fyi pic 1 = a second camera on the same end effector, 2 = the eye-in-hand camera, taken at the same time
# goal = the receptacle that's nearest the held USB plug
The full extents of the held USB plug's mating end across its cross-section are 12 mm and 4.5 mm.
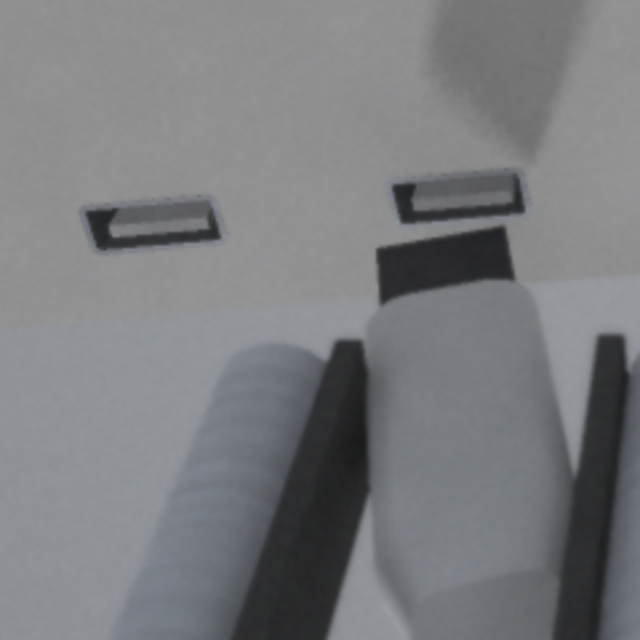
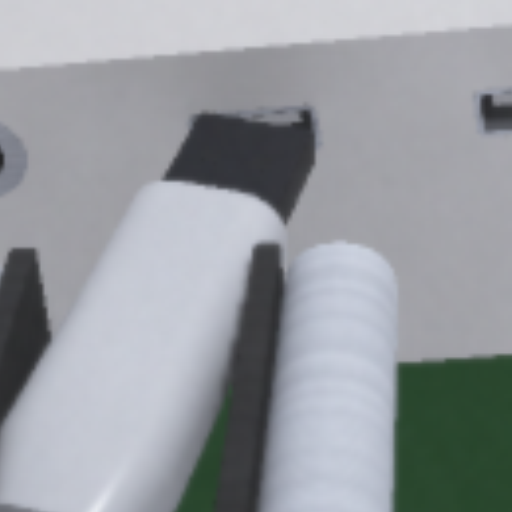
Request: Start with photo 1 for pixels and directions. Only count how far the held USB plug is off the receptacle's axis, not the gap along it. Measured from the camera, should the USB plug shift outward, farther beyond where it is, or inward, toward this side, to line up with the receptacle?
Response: Inward
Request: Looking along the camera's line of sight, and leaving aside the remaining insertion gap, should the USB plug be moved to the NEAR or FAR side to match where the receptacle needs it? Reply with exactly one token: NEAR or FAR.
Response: NEAR
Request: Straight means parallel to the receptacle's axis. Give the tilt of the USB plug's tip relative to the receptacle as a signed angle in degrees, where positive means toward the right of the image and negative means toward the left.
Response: -13.2°
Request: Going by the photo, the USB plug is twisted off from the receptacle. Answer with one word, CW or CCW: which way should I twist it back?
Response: CCW
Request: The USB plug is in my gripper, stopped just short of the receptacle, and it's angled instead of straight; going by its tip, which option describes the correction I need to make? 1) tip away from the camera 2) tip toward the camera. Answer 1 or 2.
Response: 2
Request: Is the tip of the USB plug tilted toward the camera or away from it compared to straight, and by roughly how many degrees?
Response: Away from the camera, 8.5°
